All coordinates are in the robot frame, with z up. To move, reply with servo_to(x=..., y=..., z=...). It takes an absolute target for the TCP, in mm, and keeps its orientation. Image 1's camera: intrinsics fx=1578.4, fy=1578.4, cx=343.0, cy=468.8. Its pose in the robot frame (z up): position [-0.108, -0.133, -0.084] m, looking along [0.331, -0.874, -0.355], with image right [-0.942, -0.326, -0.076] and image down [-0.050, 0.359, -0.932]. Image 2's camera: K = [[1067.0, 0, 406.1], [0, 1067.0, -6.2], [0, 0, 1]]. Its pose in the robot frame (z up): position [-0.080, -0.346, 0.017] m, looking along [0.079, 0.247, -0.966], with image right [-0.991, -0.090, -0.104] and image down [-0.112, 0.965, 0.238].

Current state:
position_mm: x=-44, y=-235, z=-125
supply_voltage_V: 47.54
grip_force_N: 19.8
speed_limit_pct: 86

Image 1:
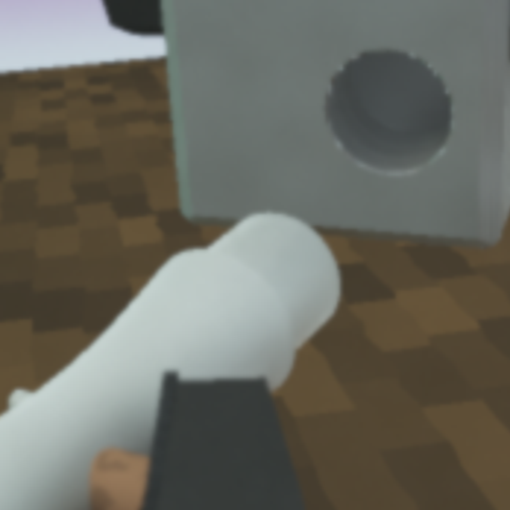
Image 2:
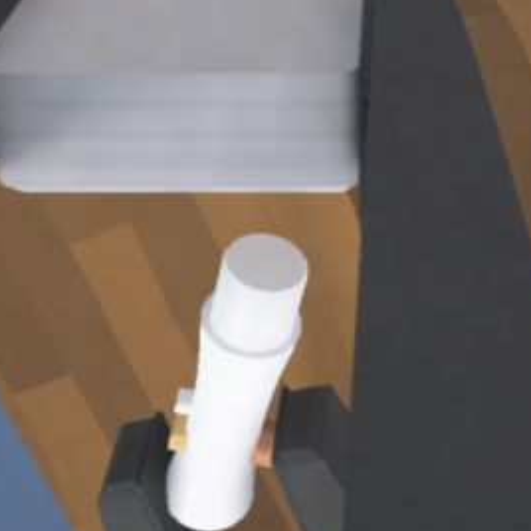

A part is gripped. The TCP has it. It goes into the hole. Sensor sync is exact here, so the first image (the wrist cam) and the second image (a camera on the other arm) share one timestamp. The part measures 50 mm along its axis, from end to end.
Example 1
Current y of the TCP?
-235 mm
